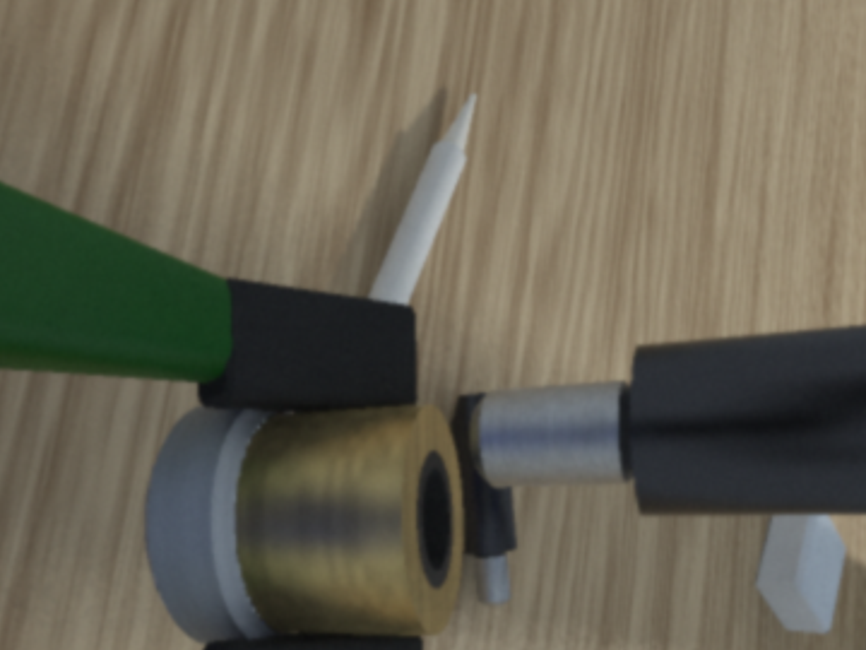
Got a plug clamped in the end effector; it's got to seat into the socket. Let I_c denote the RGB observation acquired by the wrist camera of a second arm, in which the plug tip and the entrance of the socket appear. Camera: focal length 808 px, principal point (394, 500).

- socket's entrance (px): (436, 519)
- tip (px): (480, 439)
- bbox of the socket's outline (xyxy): [421, 468, 449, 570]
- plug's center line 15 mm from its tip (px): (653, 430)
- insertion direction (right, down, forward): [-0.95, 0.03, 0.31]
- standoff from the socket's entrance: 4.4 mm
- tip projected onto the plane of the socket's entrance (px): (433, 441)
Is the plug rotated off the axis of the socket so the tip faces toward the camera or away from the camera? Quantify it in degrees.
5.3° away
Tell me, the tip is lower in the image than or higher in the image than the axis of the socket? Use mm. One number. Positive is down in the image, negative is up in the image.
-7.2
